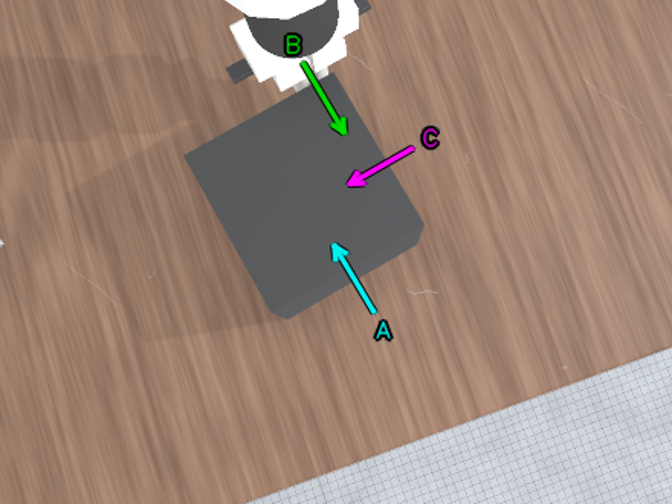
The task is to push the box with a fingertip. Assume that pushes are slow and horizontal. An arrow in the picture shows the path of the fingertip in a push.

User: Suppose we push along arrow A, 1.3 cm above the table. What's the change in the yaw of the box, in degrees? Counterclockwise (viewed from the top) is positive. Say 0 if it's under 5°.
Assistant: 0
